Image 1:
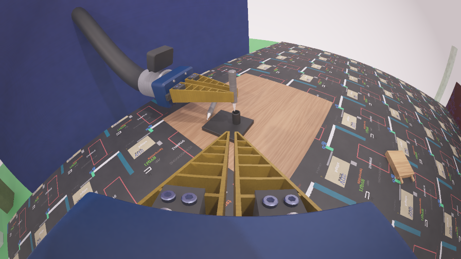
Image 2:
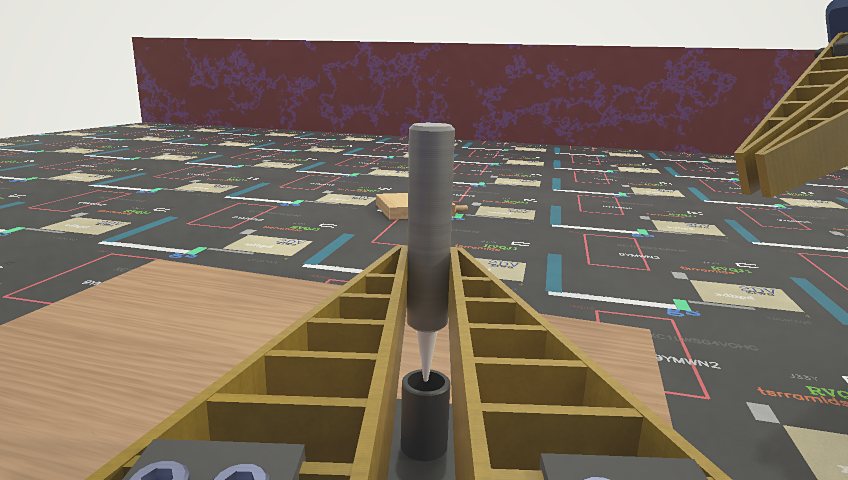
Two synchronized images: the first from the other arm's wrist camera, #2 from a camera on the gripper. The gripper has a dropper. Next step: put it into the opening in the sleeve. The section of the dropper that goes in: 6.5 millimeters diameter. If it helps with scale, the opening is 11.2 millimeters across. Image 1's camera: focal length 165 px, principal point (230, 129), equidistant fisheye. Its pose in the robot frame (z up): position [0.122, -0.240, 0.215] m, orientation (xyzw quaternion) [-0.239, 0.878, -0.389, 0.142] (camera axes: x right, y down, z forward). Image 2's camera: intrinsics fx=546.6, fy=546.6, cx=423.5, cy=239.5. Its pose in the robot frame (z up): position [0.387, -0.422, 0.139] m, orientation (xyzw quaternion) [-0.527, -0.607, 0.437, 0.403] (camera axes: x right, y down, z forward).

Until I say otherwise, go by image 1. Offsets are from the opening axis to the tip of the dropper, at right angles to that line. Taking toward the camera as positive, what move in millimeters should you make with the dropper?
1 mm
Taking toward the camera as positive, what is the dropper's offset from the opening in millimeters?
-1 mm
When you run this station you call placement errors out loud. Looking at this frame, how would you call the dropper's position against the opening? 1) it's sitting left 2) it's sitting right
1
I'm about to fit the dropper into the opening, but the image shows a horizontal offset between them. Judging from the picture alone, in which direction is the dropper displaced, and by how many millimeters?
Left, 2 mm.
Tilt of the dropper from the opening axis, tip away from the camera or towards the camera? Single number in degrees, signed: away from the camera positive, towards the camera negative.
-1
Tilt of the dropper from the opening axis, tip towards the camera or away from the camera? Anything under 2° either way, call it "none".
none
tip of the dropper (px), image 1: (234, 111)
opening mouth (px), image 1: (236, 112)
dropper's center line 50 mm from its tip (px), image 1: (232, 84)
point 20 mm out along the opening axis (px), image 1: (235, 102)
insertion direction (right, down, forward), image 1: [0.06, 0.75, 0.66]
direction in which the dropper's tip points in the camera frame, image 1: [0.07, 0.76, 0.65]
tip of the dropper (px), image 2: (425, 380)
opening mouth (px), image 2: (426, 380)
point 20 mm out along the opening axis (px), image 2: (428, 319)
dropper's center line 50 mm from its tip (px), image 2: (429, 213)
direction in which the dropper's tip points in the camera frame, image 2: [-0.02, 0.95, 0.30]
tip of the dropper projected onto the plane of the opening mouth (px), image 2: (425, 385)
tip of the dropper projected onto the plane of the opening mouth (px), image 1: (234, 111)
